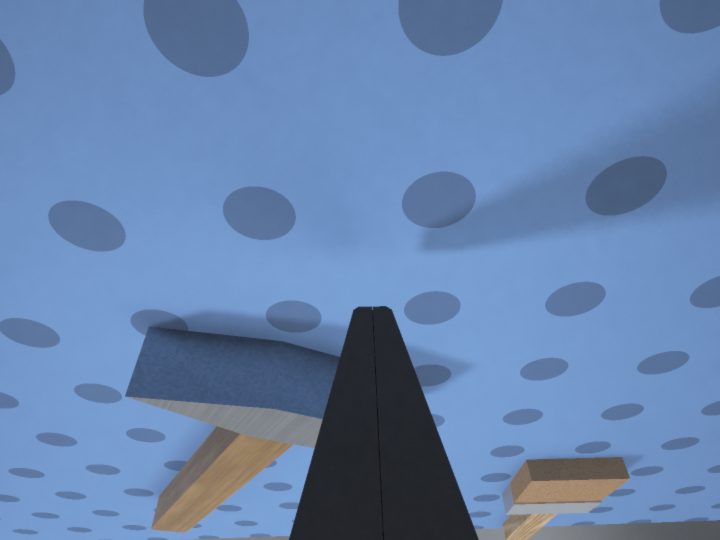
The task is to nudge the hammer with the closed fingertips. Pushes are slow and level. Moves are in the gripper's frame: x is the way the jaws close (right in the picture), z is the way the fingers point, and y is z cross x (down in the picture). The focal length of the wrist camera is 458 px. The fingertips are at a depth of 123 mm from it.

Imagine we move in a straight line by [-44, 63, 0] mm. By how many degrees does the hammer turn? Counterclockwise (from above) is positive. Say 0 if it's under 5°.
30
